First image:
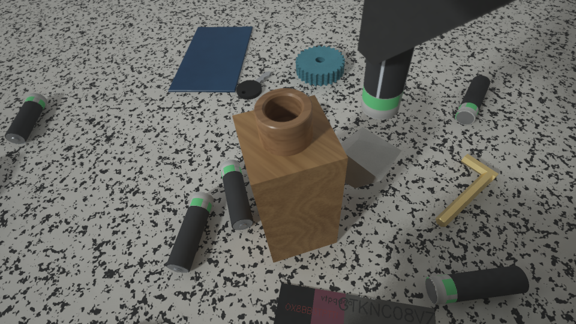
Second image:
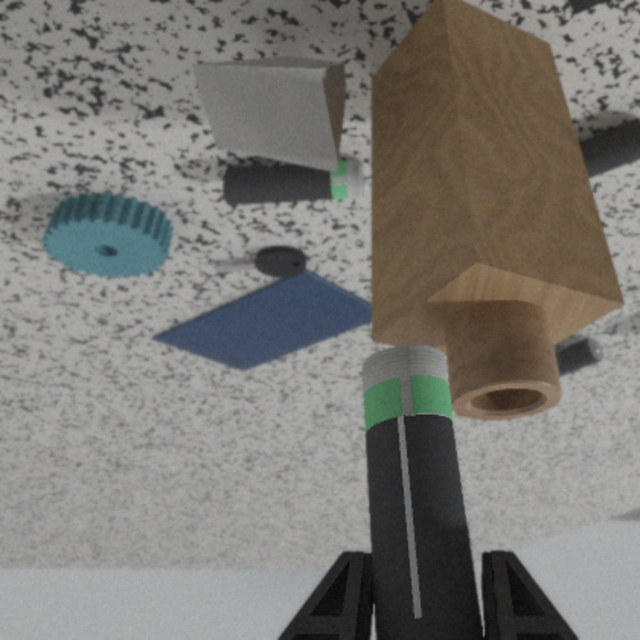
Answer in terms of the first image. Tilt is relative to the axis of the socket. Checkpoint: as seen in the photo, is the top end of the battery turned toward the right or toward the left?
left
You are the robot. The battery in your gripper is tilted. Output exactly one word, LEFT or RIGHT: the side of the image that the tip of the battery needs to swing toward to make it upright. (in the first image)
LEFT
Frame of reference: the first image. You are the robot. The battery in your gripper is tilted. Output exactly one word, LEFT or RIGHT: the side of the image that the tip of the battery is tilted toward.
RIGHT
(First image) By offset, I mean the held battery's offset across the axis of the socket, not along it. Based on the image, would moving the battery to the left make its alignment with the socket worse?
No
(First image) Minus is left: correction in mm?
-38.0 mm
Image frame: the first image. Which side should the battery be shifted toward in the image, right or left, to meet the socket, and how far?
Left, 38.0 mm
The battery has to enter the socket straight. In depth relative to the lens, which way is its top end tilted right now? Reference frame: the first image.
Toward the lens
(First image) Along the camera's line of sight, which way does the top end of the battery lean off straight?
Toward the camera
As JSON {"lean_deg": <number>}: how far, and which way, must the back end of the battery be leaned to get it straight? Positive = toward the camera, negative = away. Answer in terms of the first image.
{"lean_deg": -3}
